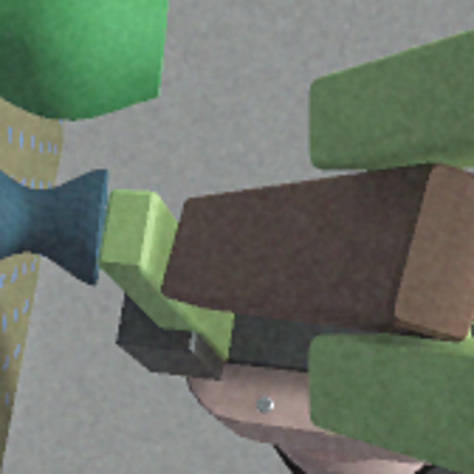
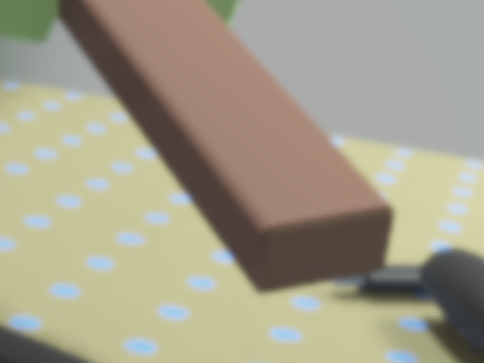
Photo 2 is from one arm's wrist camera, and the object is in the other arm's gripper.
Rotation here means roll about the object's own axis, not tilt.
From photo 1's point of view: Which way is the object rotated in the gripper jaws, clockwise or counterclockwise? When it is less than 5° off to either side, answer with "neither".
clockwise

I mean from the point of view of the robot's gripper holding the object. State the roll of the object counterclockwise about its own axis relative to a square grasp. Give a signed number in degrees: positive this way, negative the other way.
-16

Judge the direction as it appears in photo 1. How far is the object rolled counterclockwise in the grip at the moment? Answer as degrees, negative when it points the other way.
-16

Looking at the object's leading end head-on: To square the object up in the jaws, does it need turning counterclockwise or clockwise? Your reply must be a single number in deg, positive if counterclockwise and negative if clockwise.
-16

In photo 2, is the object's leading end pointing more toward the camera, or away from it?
toward
